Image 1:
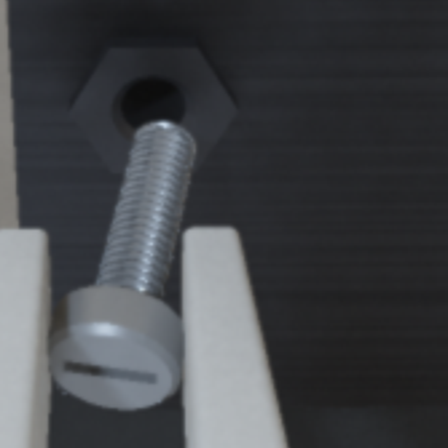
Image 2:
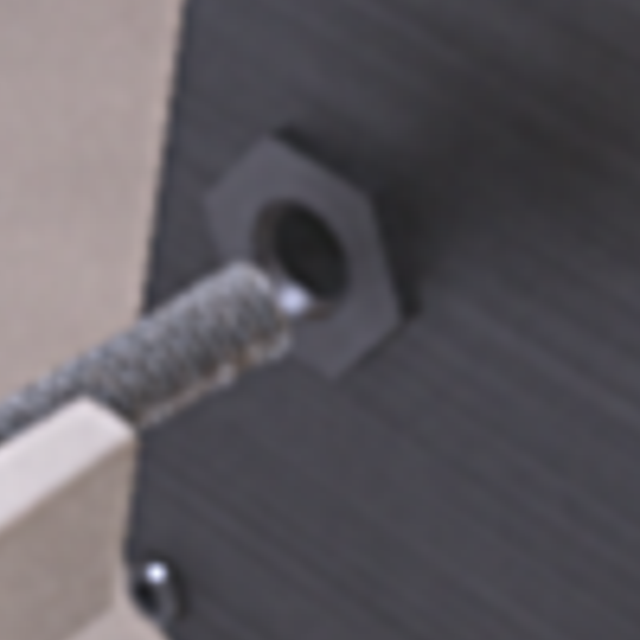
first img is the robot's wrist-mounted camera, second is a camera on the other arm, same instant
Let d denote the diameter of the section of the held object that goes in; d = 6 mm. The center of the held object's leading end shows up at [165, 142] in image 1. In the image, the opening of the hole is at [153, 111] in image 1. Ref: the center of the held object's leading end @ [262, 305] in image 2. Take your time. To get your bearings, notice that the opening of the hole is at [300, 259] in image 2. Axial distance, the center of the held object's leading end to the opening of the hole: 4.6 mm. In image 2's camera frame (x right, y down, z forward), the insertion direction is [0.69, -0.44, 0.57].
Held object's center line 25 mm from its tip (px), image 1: [112, 361]
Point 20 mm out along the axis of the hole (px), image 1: [157, 234]
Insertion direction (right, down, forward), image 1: [-0.01, -0.51, 0.86]
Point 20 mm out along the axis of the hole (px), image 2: [74, 390]
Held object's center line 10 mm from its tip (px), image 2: [128, 383]
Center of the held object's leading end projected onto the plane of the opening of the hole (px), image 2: [312, 276]
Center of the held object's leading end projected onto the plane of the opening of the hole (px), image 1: [164, 117]
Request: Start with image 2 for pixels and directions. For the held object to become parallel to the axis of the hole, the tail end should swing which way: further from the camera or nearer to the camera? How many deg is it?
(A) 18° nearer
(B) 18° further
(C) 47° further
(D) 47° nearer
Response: A
